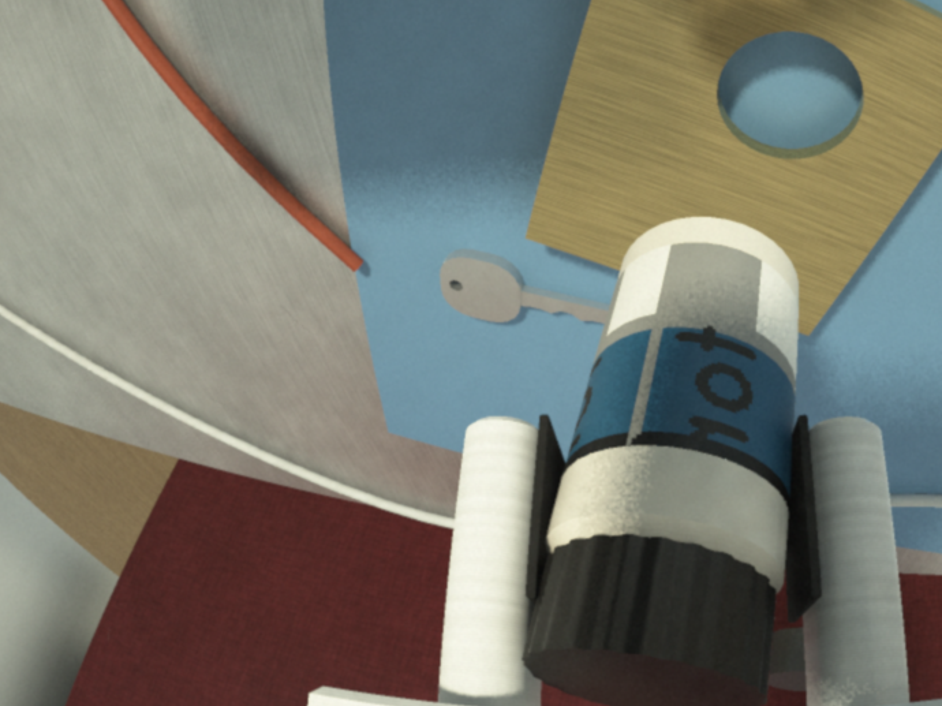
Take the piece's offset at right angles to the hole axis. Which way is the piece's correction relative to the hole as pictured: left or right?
Right
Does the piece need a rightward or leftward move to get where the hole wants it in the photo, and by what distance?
Rightward, 11 mm
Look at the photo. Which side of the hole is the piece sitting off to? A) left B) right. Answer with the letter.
A
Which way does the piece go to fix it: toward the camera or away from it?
Toward the camera, 8 mm.
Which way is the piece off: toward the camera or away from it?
Away from the camera, 8 mm.
